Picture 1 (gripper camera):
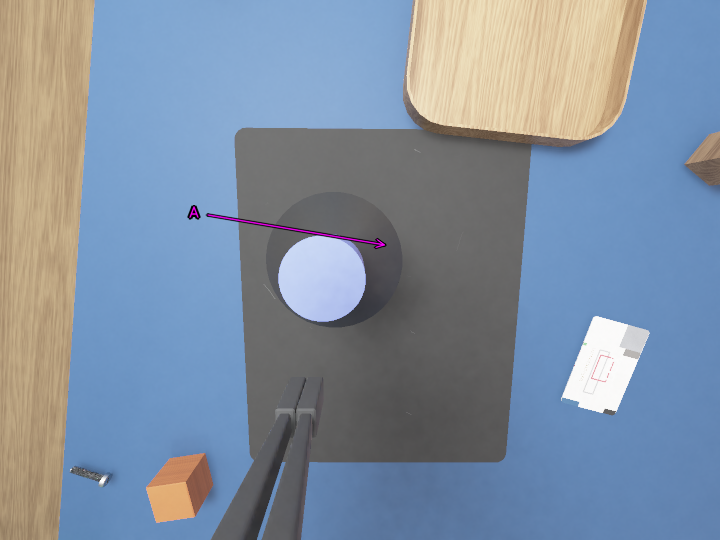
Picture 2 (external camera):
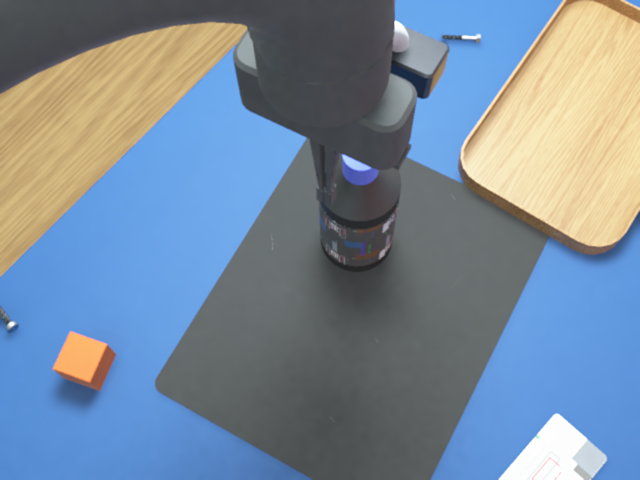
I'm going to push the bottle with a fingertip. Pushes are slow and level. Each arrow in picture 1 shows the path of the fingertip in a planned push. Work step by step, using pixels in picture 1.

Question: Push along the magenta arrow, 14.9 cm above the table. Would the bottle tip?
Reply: Center of mass: [340, 253]
Path: [207, 214] to [384, 244]
The push is 14.9 cm up, and the edge of the base is 3.3 cm past the center of mass.
Tipping takes table friction over about 0.2, and most tables have more.
Answer: Yes
